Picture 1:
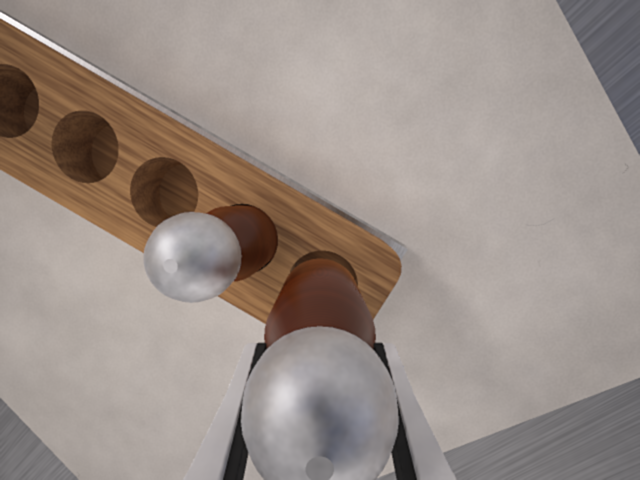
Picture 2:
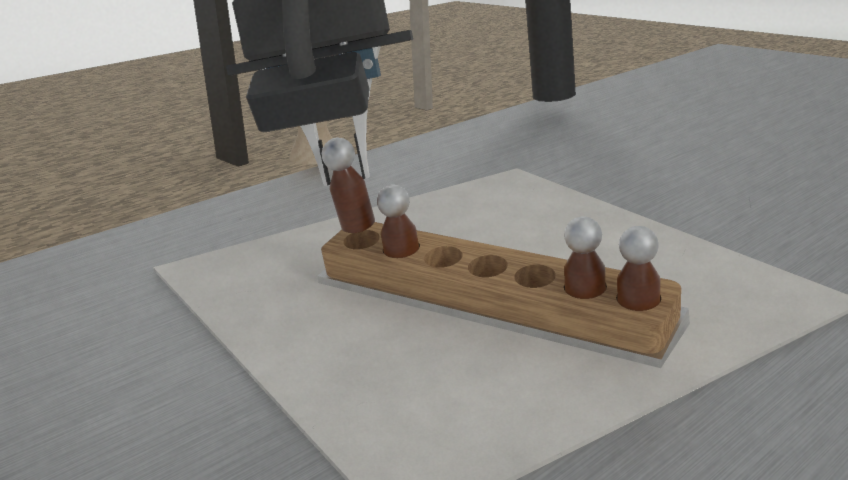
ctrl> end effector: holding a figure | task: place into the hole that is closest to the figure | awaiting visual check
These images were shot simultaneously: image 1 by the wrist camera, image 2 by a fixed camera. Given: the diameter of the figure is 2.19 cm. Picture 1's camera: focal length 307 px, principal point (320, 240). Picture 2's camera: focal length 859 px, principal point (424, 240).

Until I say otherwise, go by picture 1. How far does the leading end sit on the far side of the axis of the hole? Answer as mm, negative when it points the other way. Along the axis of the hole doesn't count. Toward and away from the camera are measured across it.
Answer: -0.2
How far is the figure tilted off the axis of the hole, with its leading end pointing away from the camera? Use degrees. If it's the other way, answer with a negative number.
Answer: +2
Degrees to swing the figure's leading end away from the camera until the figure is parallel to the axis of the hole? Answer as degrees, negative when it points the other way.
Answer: -2
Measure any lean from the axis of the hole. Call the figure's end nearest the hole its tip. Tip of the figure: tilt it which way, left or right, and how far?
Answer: 4° to the right
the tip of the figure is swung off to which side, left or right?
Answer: left
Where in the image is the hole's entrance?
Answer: (322, 285)
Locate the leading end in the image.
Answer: (320, 295)
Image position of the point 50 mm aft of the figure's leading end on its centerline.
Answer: (319, 408)
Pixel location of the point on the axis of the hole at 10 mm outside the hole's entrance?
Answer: (320, 294)
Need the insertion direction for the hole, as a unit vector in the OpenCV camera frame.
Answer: [0.07, -0.12, 0.99]
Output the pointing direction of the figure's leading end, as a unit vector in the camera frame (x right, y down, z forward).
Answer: [0.00, -0.11, 0.99]
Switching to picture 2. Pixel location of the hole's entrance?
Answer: (361, 239)
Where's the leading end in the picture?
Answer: (358, 223)
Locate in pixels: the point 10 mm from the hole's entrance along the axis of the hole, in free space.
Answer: (358, 225)
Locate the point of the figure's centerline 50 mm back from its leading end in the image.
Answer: (338, 153)
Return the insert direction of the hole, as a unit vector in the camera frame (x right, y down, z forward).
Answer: [0.13, 0.85, 0.52]
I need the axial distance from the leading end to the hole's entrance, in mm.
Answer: 11.6 mm
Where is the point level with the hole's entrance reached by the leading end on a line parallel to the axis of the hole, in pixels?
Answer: (361, 239)
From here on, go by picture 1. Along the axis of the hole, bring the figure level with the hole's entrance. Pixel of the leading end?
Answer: (322, 285)
